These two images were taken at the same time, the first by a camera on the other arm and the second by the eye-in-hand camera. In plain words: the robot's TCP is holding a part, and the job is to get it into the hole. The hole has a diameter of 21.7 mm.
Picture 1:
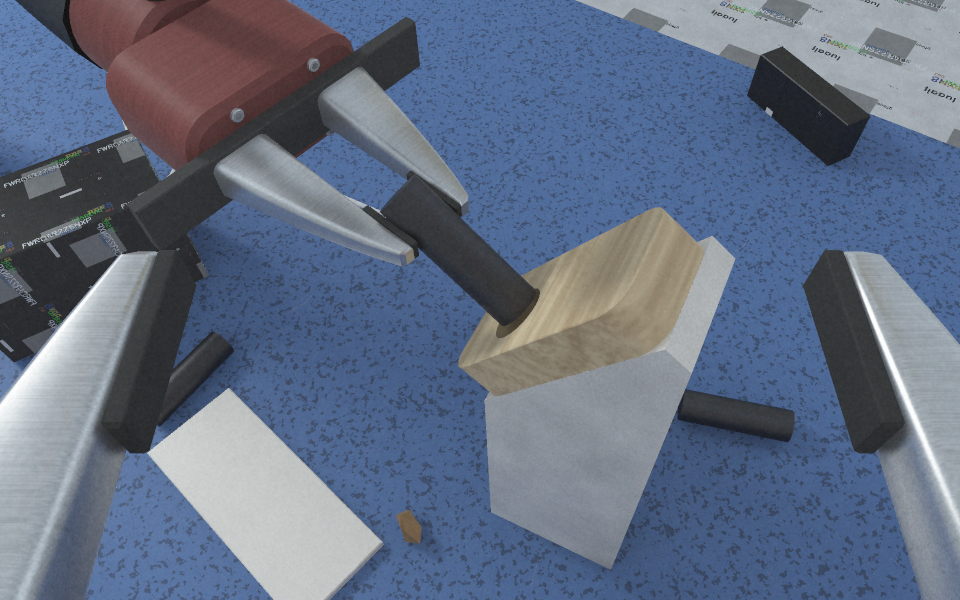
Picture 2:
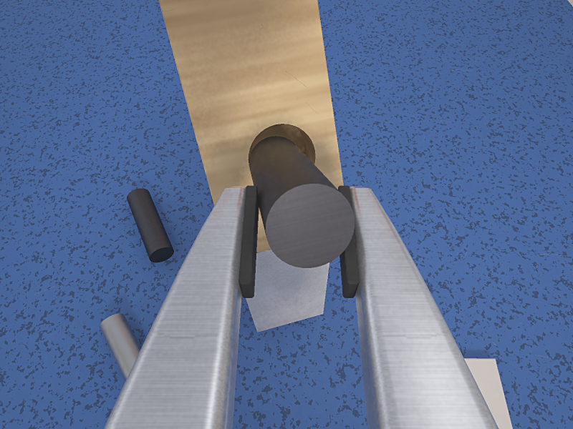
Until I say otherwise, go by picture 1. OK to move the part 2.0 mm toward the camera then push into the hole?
No. Swing the part's rear end 3 degrees down in the image, pivoting on its tip. Then make that move, and push it straight in.
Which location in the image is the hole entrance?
(517, 313)
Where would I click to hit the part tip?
(518, 307)
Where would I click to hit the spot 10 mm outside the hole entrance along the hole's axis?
(496, 294)
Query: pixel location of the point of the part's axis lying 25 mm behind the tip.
(466, 257)
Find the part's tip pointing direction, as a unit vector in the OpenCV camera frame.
[0.71, 0.66, 0.25]
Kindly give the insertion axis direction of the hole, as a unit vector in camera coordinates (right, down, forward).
[0.73, 0.63, 0.26]
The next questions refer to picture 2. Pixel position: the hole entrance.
(282, 158)
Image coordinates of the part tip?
(275, 162)
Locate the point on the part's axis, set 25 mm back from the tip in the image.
(287, 183)
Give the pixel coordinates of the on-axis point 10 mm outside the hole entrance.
(288, 165)
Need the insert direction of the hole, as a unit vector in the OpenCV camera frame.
[-0.20, -0.33, 0.92]
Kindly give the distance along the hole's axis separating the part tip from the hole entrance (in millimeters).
0.5
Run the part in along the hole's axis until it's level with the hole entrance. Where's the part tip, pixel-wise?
(275, 162)
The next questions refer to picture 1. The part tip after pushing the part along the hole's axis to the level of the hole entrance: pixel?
(519, 308)
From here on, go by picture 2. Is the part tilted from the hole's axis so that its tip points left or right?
Right
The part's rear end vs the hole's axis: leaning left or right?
Left
